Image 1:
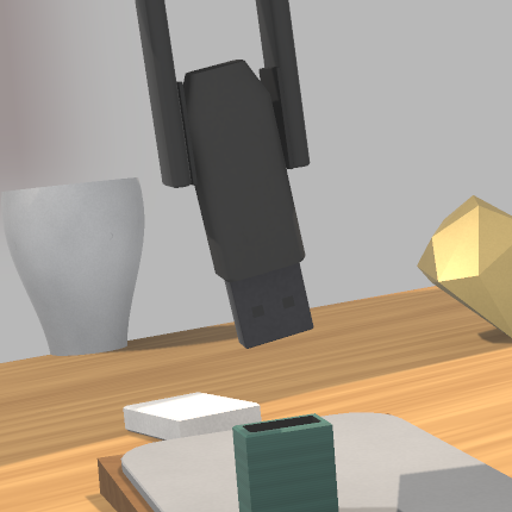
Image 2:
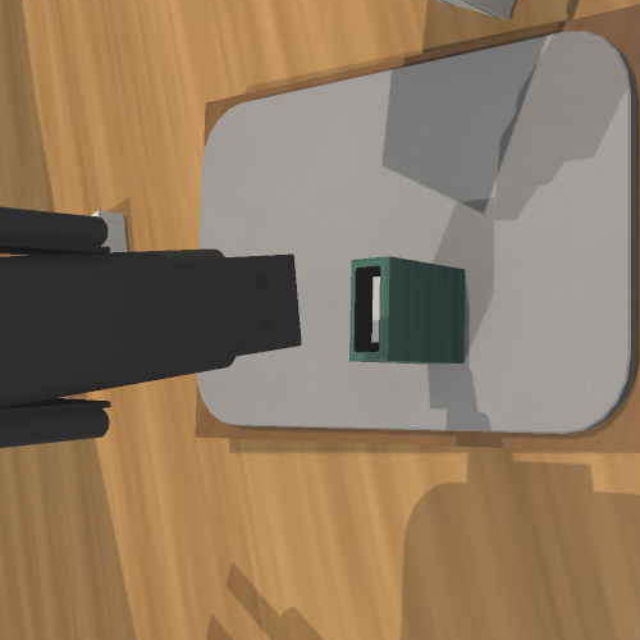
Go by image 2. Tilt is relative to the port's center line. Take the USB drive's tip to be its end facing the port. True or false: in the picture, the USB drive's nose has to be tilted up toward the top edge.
False
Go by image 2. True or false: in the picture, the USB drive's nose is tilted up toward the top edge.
True
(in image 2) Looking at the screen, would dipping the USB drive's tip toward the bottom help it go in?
Yes
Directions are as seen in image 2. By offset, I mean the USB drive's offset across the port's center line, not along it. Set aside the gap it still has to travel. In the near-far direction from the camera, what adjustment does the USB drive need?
Move it farther from the camera.
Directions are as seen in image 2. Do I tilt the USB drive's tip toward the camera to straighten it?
Yes.
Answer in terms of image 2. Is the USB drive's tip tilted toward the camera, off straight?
No.
